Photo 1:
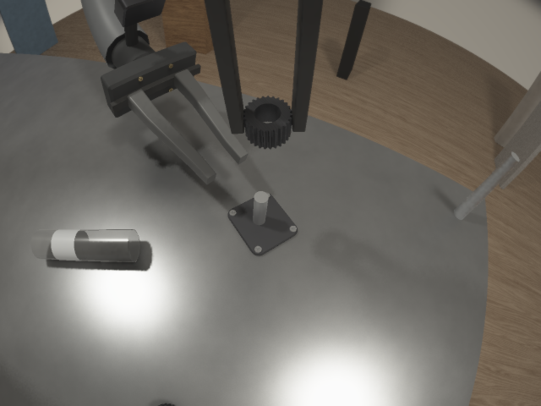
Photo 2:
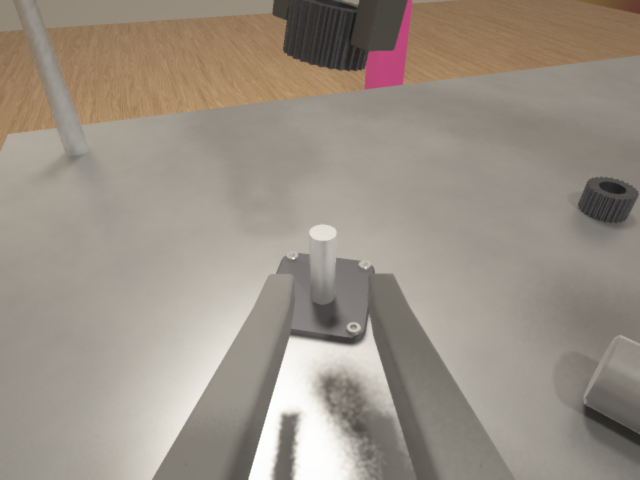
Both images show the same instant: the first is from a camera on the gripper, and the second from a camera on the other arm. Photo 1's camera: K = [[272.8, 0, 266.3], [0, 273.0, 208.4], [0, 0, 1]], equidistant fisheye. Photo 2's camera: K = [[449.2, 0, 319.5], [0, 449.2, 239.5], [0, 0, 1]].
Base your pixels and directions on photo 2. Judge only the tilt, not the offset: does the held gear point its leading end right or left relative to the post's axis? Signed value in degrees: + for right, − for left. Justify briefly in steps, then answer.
Leading end at [324, 58]
10 mm back along its center line: [330, 25]
If it were straight, that would be at [324, 25]
The difference has a component of 5.9 px right
At about 3.14 px/mm, that's 5.9 / 3.14 = 1.9 mm
Its back end leans asin(1.9 / 10) = 11° that way, so its leading end points left
Answer: -11
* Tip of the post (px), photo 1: [261, 197]
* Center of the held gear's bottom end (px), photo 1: [268, 130]
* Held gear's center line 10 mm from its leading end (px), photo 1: [267, 120]
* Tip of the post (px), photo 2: [322, 232]
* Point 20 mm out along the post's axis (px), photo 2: [323, 192]
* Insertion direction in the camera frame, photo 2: [0.00, 0.80, 0.60]
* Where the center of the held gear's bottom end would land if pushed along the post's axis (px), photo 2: [322, 232]
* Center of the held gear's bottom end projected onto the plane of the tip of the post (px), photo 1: [261, 197]
